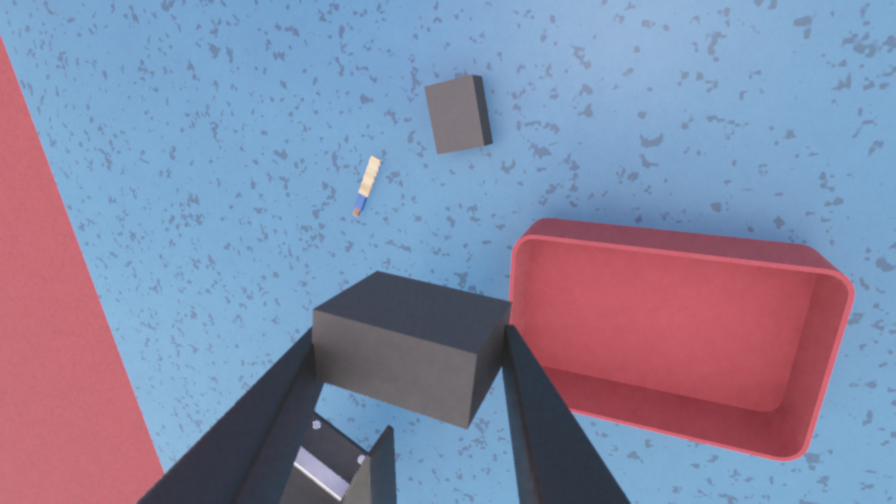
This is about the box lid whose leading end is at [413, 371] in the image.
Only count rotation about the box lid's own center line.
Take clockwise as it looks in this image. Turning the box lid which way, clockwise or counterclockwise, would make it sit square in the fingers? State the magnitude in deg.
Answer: counterclockwise, 20 deg

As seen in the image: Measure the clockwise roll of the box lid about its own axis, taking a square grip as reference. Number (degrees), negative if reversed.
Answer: 20
